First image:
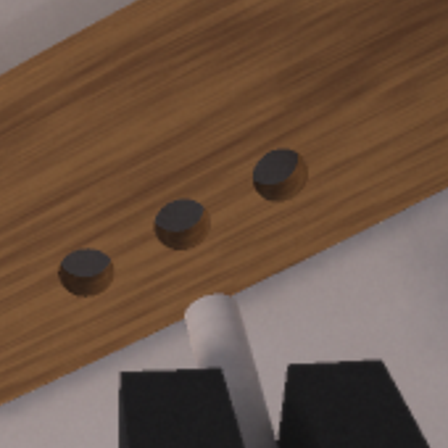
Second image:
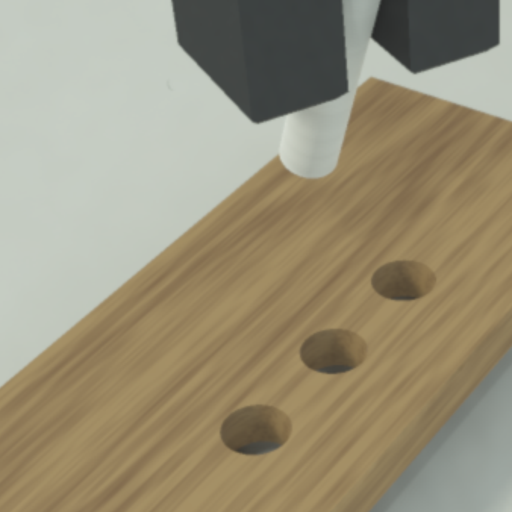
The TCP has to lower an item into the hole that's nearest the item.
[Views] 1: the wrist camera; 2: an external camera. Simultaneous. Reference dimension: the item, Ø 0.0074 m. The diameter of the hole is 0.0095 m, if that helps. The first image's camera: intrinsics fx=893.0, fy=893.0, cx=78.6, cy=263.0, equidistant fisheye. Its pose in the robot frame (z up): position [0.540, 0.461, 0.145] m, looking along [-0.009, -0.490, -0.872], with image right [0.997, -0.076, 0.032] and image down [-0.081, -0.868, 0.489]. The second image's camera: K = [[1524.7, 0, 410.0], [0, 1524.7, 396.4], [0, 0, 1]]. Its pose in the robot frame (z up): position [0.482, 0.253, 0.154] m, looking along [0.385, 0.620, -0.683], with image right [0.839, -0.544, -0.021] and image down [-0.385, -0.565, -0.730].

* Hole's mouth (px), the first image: x=182, y=225
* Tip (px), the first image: x=211, y=311
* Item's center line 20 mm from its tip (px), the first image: x=244, y=440
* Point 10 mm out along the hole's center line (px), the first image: x=191, y=254
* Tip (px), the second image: x=308, y=155
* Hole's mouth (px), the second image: x=333, y=350
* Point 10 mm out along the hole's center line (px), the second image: x=329, y=294
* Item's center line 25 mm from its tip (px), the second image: x=343, y=10
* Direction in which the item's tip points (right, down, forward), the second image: [-0.21, 0.52, 0.83]
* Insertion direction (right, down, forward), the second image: [0.02, 0.73, 0.68]
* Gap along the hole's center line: 30.9 mm
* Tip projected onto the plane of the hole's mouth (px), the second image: x=323, y=340
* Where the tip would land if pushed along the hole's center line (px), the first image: x=181, y=210
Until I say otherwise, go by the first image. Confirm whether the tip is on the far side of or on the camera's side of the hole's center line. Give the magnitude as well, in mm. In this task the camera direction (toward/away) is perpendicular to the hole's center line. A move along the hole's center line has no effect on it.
Camera's side, 2.6 mm
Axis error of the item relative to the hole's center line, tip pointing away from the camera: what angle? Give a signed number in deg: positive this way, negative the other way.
-20
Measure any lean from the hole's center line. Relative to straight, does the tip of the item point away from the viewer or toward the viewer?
toward
